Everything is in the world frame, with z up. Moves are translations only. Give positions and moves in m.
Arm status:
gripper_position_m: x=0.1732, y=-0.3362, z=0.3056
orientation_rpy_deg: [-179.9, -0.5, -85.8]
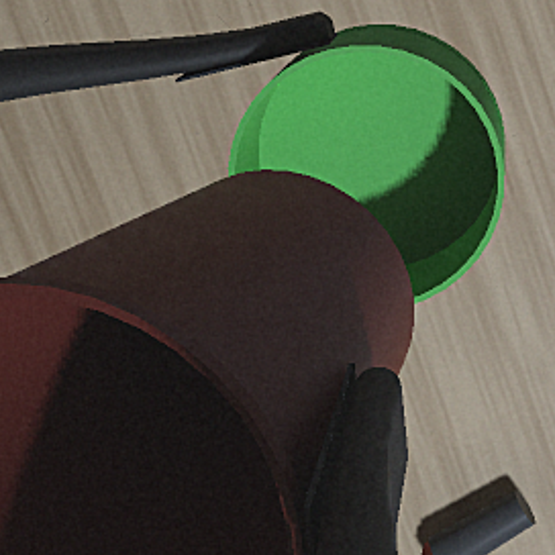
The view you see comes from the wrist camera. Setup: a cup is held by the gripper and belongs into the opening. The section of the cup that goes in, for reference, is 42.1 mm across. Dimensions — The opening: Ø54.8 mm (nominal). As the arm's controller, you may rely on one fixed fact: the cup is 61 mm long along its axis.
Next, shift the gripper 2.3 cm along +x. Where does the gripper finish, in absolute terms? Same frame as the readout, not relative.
x=0.1962, y=-0.3362, z=0.3056
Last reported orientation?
[-179.9, -0.5, -85.8]
